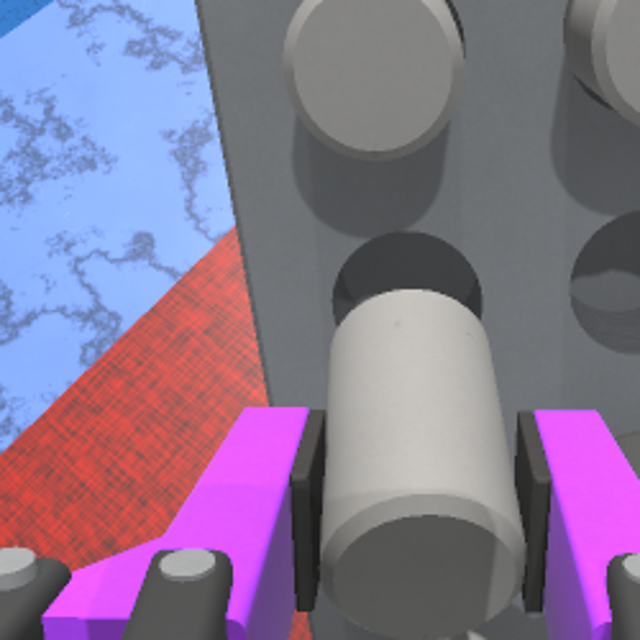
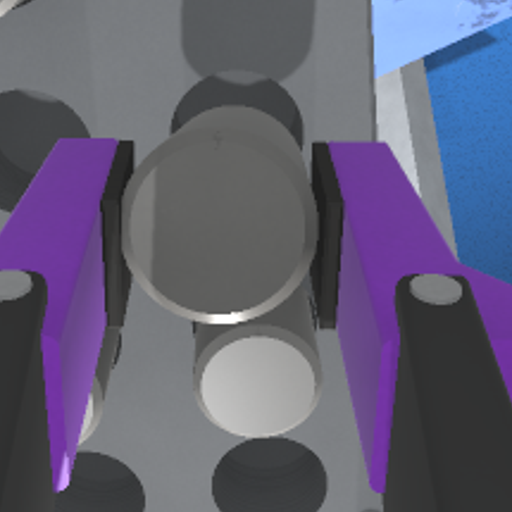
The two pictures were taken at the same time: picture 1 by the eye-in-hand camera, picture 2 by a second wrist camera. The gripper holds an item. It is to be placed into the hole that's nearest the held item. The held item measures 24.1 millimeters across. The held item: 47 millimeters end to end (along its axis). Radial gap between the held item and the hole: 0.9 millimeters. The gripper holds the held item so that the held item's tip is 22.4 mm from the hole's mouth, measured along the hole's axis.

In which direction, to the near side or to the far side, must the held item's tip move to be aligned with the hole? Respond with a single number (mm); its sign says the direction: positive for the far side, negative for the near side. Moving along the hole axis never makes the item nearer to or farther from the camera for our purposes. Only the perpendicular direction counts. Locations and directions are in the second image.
0
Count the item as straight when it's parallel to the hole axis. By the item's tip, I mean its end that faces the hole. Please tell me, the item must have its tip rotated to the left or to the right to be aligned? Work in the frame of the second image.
To the left.
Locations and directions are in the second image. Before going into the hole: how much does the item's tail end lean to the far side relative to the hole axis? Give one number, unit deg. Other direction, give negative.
-12
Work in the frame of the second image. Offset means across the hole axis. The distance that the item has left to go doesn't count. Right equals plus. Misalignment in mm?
-1 mm
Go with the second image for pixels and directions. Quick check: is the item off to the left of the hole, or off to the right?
It's off to the left.
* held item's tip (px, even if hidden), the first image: (409, 353)
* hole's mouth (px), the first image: (407, 305)
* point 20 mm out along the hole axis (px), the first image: (405, 348)
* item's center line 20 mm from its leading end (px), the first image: (415, 435)
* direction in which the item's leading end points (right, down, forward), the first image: [-0.06, -0.62, 0.78]
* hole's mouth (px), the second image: (237, 136)
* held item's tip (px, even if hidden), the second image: (234, 175)
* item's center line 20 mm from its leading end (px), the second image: (228, 194)
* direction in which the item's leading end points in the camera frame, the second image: [0.04, -0.12, 0.99]
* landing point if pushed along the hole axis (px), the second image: (233, 136)
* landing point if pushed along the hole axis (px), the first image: (411, 304)
